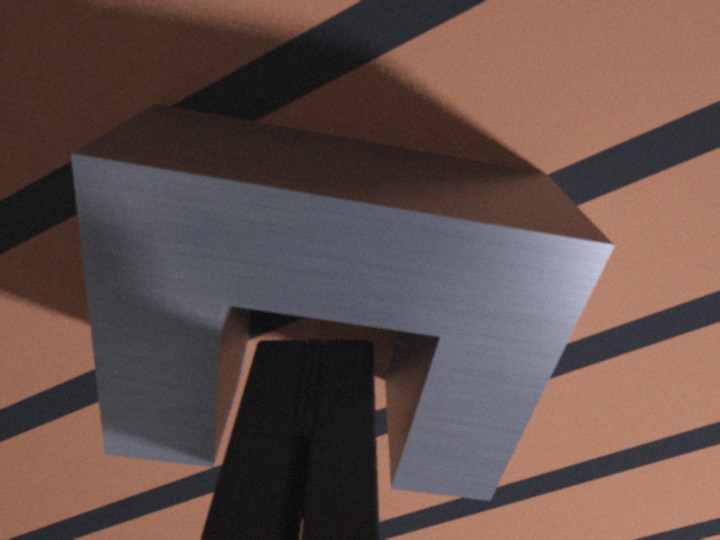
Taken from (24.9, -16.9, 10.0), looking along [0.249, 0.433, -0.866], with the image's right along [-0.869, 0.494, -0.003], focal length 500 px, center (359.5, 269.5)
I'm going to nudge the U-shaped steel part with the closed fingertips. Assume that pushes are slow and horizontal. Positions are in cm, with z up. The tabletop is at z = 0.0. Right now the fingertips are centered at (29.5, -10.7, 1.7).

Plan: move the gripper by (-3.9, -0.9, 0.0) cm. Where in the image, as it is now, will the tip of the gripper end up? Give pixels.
(465, 276)

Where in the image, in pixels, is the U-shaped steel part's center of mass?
(333, 292)

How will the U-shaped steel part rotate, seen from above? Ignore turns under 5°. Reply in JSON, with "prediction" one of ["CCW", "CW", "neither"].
{"prediction": "CCW"}
